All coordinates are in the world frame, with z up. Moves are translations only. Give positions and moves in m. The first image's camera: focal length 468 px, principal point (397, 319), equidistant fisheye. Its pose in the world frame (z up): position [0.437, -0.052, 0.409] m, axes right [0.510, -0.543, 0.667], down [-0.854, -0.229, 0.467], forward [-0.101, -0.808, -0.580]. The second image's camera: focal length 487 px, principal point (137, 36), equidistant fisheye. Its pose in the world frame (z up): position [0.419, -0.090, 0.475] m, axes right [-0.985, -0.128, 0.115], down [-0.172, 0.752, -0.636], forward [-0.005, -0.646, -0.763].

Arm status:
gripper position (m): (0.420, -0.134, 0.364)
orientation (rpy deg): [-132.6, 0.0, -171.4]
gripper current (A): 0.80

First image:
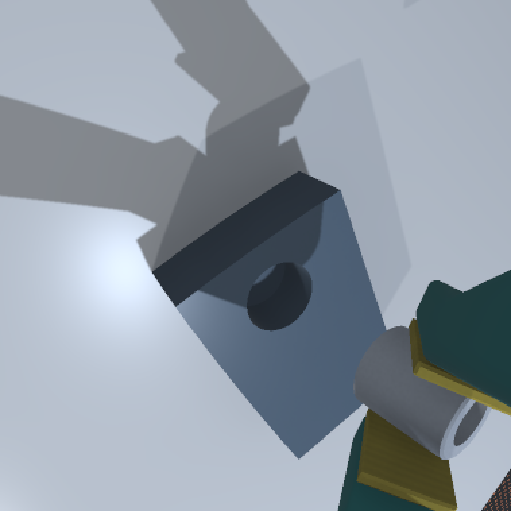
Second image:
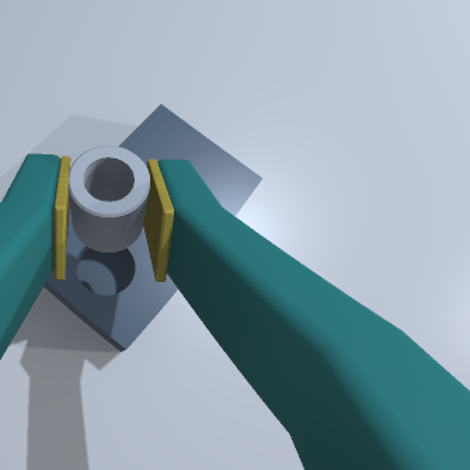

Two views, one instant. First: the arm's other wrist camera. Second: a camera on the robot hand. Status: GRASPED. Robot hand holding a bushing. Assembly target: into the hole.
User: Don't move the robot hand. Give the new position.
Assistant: (0.420, -0.134, 0.364)
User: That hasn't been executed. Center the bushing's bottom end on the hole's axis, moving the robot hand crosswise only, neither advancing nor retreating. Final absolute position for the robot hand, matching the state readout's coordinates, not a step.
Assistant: (0.418, -0.129, 0.364)
